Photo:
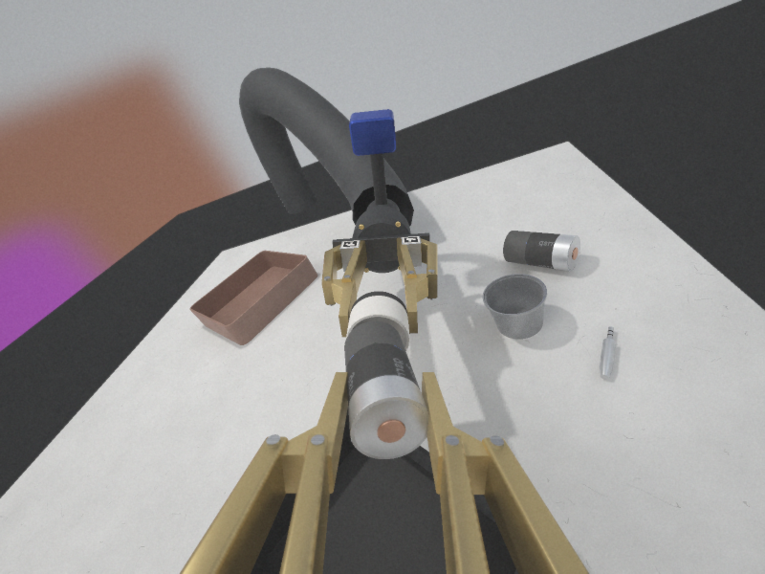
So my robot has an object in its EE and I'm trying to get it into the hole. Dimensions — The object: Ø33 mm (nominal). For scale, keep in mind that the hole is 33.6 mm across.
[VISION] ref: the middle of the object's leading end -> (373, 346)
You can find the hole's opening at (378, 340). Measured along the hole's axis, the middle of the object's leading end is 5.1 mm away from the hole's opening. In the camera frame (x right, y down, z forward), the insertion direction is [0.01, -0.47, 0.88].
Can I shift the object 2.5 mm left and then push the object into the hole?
No. That move goes the wrong way. Swing the object's tail end 9° left and 7° to the far side, pivoting on its tip. Move the object 2.5 mm right. Then push it straight in.
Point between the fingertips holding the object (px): (385, 387)
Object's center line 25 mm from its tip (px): (379, 373)
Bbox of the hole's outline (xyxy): [349, 316, 406, 362]
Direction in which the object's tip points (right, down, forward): [-0.15, -0.37, 0.92]
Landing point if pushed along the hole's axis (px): (373, 340)
